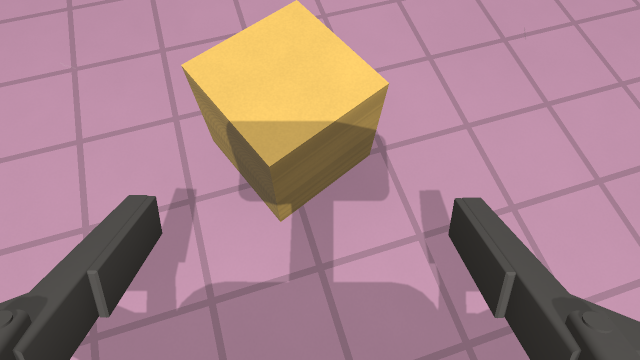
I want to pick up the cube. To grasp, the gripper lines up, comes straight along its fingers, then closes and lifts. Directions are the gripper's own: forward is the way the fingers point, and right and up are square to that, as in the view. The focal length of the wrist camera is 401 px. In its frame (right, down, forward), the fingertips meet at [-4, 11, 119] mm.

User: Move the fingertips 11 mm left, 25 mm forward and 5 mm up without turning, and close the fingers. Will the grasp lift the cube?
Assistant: No

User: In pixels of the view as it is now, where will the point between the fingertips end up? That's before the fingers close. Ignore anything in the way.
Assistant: [276, 167]

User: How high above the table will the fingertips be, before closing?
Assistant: 24 mm

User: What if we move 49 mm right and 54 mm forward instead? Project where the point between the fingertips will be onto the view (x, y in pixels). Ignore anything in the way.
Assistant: [425, 152]
